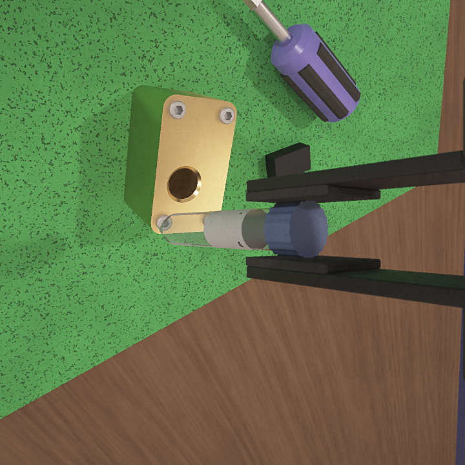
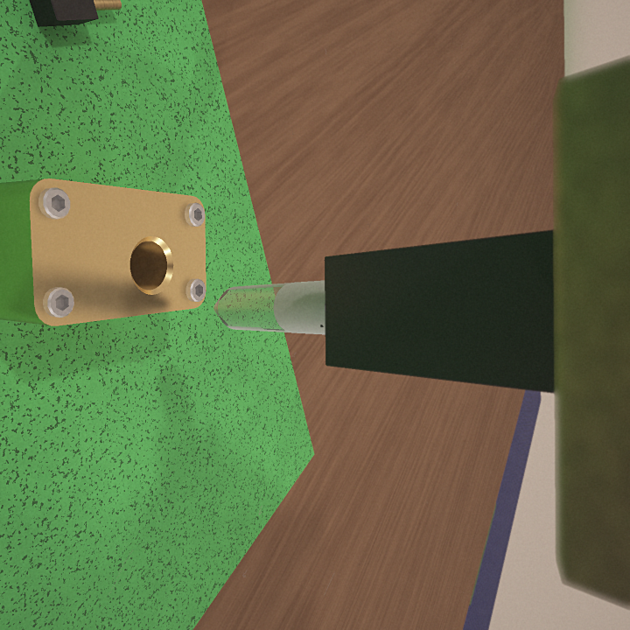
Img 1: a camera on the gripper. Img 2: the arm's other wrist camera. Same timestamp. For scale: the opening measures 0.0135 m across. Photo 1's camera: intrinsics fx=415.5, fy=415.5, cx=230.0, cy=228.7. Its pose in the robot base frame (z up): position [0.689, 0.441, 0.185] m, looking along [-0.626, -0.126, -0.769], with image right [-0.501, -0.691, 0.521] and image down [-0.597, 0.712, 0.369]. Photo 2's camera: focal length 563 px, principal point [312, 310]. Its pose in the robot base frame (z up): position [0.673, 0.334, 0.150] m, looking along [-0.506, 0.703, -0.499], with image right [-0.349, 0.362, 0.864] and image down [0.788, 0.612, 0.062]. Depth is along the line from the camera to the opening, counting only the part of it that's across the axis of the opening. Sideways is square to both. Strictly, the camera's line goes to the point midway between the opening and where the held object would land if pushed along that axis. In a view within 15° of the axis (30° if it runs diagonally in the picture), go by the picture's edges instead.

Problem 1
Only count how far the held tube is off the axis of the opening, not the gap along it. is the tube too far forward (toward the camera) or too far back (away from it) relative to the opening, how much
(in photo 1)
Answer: too far forward, 1.3 mm
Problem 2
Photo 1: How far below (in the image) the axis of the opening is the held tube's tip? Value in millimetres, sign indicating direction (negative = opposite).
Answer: 19.7
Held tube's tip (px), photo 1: [162, 229]
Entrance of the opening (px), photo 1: [184, 184]
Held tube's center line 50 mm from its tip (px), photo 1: [244, 229]
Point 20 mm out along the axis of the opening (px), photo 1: [207, 199]
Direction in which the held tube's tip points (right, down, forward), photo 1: [-0.62, 0.00, 0.79]
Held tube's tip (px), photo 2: [218, 308]
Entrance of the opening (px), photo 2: [152, 265]
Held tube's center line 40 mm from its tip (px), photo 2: [301, 307]
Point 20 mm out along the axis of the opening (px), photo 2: [209, 267]
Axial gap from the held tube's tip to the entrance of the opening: 10.1 mm
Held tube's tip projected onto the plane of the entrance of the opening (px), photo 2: [191, 306]
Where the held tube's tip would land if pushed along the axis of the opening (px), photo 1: [152, 220]
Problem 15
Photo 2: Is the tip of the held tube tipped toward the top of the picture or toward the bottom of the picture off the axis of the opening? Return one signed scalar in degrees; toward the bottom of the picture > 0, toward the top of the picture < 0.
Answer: 3
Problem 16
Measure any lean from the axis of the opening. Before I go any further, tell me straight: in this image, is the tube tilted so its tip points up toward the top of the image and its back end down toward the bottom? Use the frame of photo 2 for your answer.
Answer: No
